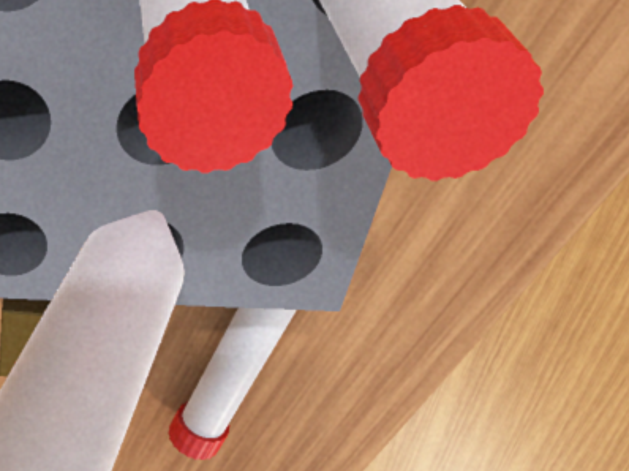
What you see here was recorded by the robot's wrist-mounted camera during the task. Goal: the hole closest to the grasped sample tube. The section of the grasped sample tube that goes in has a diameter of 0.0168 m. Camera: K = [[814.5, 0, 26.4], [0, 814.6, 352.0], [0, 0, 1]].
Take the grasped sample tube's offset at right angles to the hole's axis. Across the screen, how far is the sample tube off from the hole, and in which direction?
3 mm to the left

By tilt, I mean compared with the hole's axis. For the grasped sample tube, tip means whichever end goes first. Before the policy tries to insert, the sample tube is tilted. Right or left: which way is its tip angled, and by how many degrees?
Right, 16 degrees

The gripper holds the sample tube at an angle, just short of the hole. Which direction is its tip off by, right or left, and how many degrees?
Right, 16 degrees

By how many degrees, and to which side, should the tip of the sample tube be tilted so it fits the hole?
16° to the left

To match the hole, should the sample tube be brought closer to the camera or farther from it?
Farther

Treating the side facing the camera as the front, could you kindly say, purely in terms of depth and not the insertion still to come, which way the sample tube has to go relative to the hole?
Toward the back

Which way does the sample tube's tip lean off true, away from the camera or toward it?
Away

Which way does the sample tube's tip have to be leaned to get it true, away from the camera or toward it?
Toward

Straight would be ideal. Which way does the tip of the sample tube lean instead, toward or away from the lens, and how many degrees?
Away from the lens, 7°
